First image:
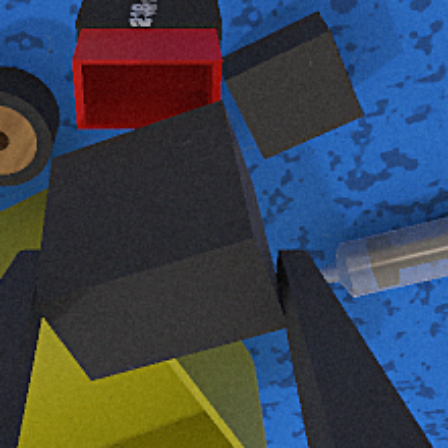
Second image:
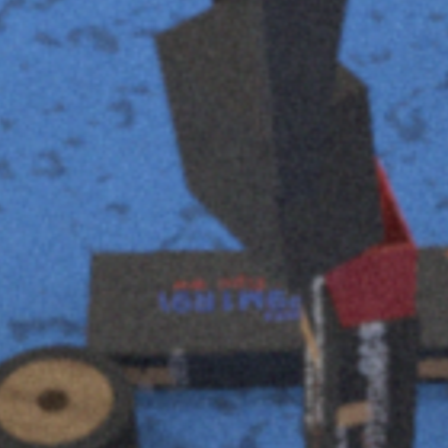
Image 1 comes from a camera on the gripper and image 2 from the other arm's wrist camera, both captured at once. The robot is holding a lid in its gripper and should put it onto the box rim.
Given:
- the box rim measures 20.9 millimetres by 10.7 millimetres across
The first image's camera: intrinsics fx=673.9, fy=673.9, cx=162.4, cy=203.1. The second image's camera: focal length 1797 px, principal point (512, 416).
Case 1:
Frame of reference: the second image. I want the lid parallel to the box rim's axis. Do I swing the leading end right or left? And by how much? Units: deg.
Left, 5.7 degrees
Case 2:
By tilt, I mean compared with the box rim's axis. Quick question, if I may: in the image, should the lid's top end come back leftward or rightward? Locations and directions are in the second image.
It should come back 5.7° rightward.
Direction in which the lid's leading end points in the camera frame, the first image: [-0.05, -0.64, 0.77]
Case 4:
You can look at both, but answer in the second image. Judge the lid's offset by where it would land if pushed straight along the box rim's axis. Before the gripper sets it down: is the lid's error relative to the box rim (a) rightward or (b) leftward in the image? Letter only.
b
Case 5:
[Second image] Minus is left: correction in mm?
11.0 mm
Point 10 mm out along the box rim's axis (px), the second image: (362, 152)
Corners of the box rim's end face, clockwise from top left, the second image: (307, 167), (377, 156), (417, 247), (344, 259)
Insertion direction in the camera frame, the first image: [0.00, -0.55, 0.84]
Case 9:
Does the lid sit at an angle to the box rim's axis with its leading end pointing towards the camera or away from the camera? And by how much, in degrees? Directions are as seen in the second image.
Away, 4.5 degrees
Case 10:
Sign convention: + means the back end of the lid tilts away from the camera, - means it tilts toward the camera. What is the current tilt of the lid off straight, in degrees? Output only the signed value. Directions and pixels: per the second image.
-4.5
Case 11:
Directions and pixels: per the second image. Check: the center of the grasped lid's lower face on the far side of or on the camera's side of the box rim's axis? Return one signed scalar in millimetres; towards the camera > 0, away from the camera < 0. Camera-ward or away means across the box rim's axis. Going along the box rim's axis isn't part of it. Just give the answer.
3.8
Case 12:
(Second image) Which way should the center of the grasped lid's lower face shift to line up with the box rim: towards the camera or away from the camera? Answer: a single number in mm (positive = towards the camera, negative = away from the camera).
-3.8
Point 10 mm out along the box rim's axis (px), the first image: (146, 127)
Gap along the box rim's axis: 1.2 mm
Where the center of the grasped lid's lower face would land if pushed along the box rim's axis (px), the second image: (284, 223)
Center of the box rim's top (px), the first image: (147, 95)
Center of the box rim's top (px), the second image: (361, 206)
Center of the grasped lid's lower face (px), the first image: (154, 169)
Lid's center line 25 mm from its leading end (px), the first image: (163, 292)
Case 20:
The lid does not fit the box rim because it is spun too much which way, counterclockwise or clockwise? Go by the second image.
counterclockwise
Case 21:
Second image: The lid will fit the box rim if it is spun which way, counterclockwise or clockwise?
clockwise
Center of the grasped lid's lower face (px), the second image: (284, 216)
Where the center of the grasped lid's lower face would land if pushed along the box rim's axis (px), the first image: (154, 165)
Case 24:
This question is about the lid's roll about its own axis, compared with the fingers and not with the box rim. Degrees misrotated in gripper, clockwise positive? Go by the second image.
-20.4°
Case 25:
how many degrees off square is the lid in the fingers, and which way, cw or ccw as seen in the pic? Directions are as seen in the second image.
20.4° ccw
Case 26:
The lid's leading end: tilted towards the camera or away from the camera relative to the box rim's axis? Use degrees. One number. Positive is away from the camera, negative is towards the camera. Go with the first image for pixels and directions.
-6.5
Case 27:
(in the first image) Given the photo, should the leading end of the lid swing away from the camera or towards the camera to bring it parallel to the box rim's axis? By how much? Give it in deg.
Away, 6.5 degrees
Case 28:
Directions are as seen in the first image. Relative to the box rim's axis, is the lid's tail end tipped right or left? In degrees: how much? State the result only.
Right, 3.2 degrees
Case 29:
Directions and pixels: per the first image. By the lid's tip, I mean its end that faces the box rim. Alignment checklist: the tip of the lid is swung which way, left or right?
left
